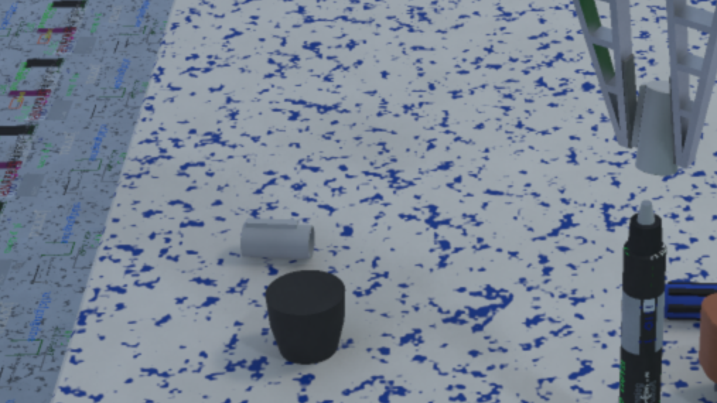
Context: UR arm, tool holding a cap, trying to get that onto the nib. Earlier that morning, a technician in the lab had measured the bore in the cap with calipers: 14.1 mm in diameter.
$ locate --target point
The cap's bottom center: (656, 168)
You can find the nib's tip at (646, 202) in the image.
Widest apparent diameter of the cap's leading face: 43 px
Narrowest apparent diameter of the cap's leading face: 14 px
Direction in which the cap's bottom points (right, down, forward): [-0.13, 0.96, 0.27]
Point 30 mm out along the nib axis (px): (649, 132)
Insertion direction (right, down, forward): [-0.02, 0.90, 0.45]
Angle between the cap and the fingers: 22°
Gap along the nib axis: 12.2 mm
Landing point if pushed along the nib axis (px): (655, 196)
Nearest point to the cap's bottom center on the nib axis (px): (647, 174)
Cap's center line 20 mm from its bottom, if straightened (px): (657, 121)
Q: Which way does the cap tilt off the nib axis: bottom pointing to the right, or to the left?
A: Left
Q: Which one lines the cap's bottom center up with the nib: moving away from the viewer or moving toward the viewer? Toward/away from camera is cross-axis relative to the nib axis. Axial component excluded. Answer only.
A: Toward
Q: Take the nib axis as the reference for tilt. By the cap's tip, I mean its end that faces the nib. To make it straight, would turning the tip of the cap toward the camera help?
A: No
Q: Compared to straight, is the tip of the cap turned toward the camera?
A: Yes
